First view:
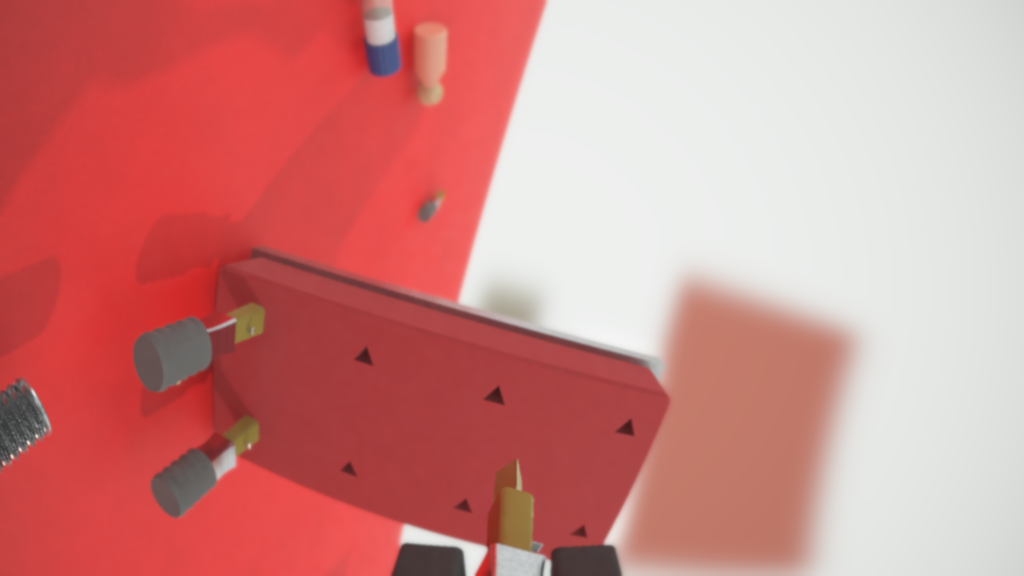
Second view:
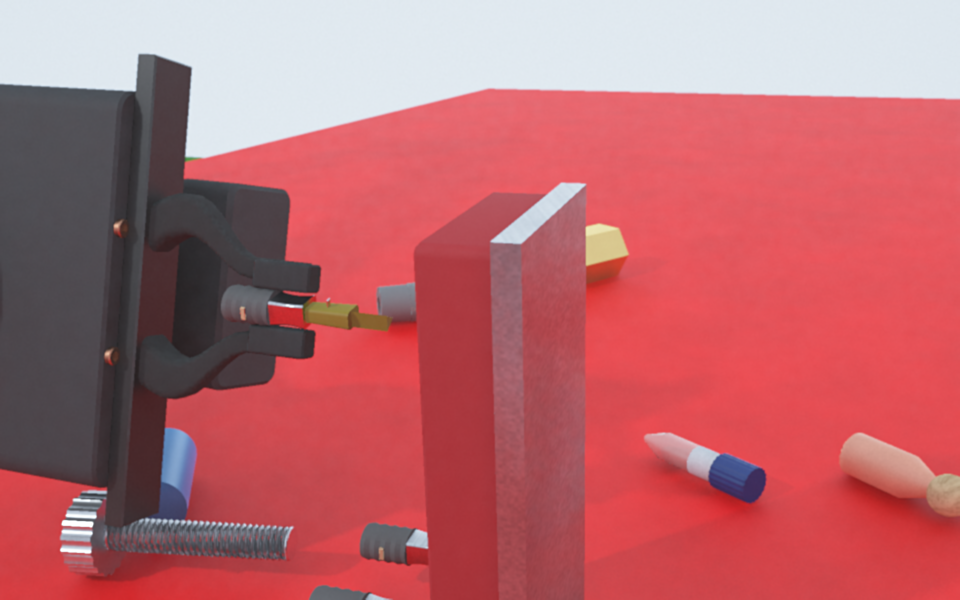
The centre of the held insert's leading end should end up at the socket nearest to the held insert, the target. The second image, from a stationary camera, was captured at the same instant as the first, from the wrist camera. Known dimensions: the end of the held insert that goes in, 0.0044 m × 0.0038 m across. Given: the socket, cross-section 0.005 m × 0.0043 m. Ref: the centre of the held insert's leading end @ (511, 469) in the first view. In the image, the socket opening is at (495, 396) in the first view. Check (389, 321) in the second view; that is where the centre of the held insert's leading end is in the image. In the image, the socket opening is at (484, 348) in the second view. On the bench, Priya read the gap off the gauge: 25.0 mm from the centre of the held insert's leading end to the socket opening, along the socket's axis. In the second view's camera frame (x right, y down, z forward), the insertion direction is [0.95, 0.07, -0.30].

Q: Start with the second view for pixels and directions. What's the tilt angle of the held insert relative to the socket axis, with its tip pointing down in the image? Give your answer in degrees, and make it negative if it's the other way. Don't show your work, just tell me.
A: 2
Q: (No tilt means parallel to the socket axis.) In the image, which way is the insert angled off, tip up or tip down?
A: Tip down
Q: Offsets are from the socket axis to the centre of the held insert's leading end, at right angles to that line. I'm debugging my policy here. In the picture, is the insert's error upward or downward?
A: Upward
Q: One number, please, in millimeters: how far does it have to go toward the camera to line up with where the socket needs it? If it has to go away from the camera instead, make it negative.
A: -2.1 mm
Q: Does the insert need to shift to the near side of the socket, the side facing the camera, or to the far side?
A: far
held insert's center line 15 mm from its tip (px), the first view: (509, 532)
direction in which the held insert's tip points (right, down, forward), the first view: [0.02, -0.18, 0.98]
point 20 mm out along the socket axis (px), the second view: (409, 341)
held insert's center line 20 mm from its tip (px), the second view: (317, 313)
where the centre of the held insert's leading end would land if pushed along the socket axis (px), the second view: (483, 329)
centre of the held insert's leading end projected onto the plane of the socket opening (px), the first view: (518, 404)
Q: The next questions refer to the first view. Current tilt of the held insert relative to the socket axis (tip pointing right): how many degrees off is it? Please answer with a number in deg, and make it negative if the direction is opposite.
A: -2
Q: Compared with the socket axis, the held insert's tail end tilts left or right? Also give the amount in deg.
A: right, 2 degrees
